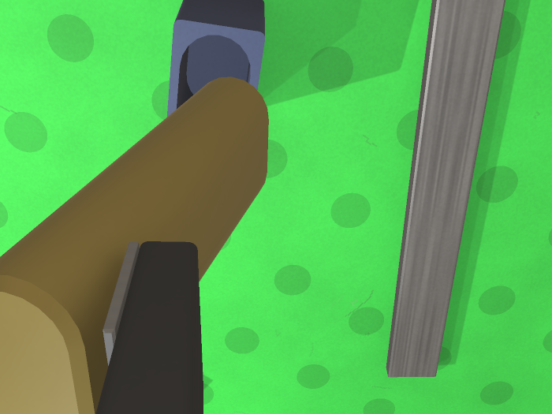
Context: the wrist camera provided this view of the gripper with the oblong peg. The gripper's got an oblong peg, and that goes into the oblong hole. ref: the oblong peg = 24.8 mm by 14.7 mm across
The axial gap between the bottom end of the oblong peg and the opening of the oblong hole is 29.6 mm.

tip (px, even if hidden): (233,139)
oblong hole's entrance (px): (212,93)
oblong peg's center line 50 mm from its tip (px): (122,266)
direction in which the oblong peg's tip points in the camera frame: [0.28, -0.53, 0.80]
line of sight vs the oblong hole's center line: 20°
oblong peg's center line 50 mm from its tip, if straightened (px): (221,288)
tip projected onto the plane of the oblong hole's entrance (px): (237,88)
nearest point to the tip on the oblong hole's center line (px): (204,146)
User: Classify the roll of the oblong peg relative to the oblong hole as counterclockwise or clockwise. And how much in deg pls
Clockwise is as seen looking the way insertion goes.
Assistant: counterclockwise, 7°
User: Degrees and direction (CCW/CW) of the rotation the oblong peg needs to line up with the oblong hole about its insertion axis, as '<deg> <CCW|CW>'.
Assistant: 7 CW
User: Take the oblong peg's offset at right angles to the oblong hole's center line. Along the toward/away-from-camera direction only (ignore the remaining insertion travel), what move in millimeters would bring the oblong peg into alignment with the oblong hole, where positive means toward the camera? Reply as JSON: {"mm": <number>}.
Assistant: {"mm": -2.1}
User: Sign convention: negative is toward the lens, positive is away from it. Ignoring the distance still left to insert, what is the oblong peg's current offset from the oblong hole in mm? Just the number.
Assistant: -2.1
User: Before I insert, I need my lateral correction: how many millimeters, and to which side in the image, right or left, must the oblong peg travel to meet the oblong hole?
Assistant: 5.5 mm, left
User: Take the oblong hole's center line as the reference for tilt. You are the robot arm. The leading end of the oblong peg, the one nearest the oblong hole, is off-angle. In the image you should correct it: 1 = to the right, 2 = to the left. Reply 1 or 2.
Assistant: 2
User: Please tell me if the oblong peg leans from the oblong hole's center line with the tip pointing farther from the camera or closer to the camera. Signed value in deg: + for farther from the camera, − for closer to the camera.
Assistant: 0
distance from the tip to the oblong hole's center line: 5.9 mm
